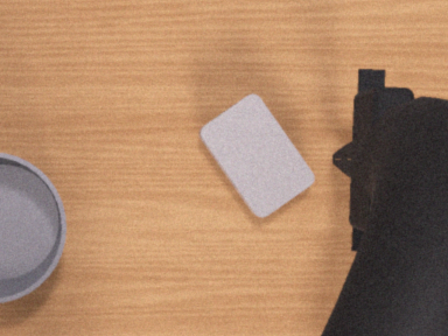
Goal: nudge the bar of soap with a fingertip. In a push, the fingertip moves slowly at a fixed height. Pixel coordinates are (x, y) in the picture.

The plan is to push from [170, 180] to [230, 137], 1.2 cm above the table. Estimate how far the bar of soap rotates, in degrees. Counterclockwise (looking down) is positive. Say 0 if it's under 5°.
-24

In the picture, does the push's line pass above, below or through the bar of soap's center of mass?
Above it

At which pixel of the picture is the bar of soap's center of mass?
[255, 155]

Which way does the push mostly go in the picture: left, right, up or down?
right
